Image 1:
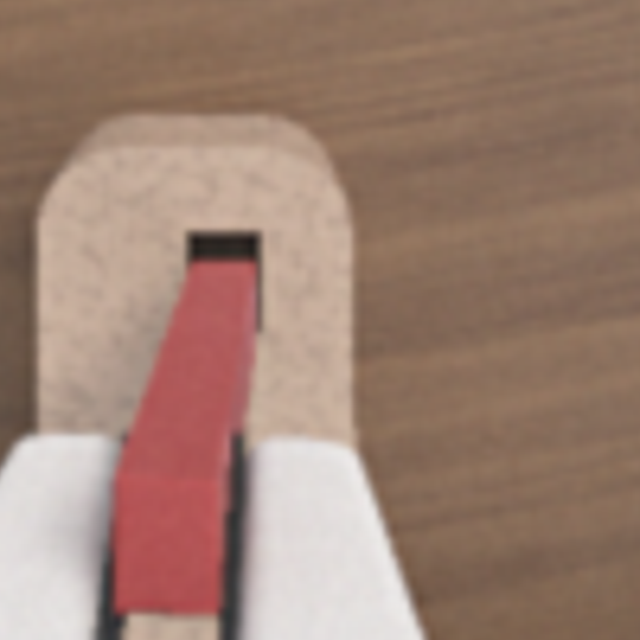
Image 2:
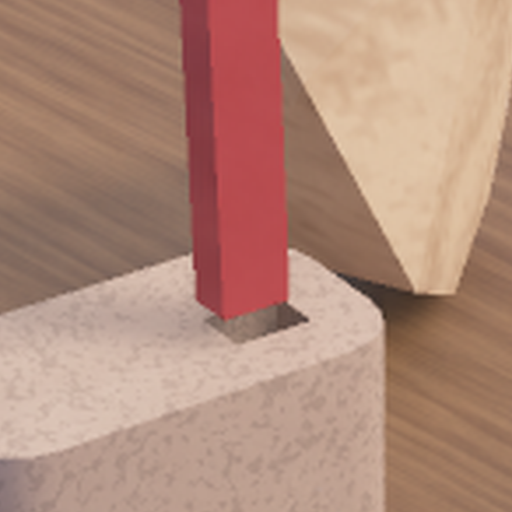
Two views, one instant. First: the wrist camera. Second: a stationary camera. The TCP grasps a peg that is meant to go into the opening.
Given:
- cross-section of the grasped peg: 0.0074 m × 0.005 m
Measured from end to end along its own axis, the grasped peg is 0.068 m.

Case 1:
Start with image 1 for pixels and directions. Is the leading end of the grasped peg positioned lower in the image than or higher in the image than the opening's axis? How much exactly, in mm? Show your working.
Leading end at [224, 306], opening at [223, 282]
Gap along the axis ≈ 2.4 mm
Pushed straight in, it lands at [224, 301]
Its miss has a component of 18.7 px down in the image
Scale that way ≈ 12.07 px/mm
Offset = 18.7 / 12.07 = 1.5 mm
So: lower, 1.5 mm
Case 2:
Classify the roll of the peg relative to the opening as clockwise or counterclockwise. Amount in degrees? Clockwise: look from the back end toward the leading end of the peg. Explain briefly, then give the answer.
Across its leading end, its midline runs from [191, 305] to [256, 306]
Matched to the opening, that would run from [191, 306] to [256, 306]
So it's rolled about 0°
So: 0°
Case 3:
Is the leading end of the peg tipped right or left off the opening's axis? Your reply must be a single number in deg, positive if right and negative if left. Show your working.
Leading end at [224, 306]
50 mm back along its center line: [187, 460]
If it were straight, that would be at [220, 461]
The difference has a component of 33.2 px left
At about 18.04 px/mm, that's 33.2 / 18.04 = 1.8 mm
Its back end leans asin(1.8 / 50) = 2° that way, so its leading end points right
So: +2
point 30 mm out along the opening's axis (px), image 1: [221, 357]
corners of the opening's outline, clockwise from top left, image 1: [184, 231], [262, 231], [262, 332], [185, 332]
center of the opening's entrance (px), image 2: [257, 319]
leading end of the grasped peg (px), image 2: [242, 302]
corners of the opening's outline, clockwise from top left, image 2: [202, 319], [276, 295], [311, 320], [237, 345]
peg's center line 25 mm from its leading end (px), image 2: [231, 59]
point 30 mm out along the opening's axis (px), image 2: [250, 33]
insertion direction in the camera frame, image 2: [-0.04, 0.84, 0.53]
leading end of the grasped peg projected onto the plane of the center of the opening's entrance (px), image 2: [243, 324]
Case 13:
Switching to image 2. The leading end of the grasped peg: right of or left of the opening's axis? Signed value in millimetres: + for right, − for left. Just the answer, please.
-1.3
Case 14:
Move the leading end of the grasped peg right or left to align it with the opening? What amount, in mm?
right, 1.3 mm
